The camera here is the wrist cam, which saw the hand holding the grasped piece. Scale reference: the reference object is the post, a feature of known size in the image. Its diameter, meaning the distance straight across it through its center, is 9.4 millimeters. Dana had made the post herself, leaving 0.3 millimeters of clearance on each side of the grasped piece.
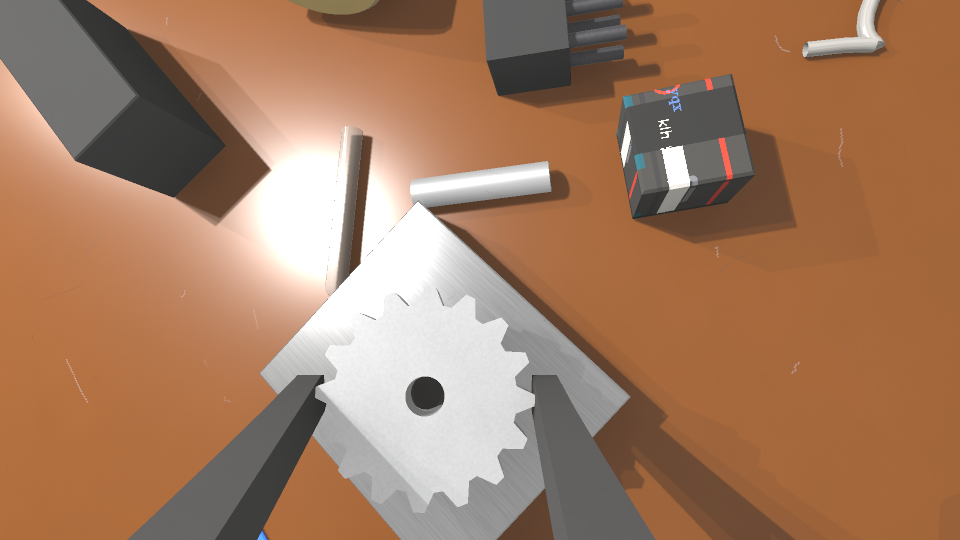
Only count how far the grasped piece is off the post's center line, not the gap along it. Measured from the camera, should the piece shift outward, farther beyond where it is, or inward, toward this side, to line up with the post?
Outward
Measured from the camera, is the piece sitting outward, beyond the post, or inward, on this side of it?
Inward
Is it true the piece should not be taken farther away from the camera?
No
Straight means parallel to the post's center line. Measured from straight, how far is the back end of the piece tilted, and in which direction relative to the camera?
11°, toward the camera
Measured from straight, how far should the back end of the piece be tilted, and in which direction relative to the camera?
11°, away from the camera
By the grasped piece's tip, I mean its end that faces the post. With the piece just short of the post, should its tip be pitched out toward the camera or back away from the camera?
Out toward the camera
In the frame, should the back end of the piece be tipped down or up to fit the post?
up
